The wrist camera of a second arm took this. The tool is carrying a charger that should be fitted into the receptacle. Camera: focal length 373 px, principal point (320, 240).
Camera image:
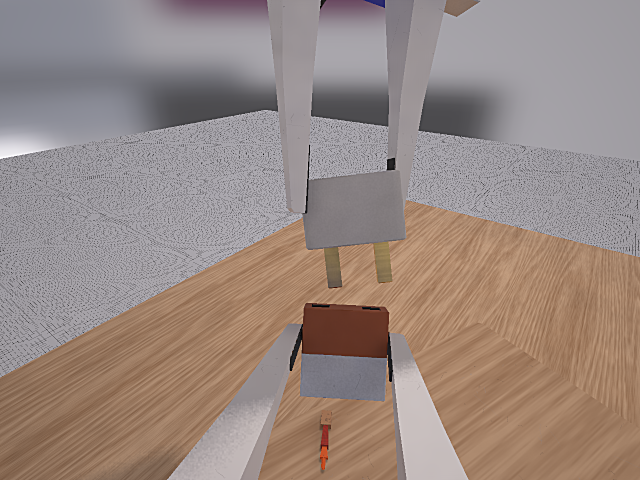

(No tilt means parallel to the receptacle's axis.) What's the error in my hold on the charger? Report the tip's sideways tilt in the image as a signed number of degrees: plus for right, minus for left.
8.7°
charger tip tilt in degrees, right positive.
8.7
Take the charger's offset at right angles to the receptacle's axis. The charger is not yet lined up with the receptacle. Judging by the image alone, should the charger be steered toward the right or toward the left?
Toward the left
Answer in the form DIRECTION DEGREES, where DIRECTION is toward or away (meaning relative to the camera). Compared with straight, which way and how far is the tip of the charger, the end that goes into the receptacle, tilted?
away 3.5
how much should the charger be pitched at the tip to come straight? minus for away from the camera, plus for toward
+3.5°
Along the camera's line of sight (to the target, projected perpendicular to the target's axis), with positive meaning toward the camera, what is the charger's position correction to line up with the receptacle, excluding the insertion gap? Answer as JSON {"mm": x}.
{"mm": 3.5}
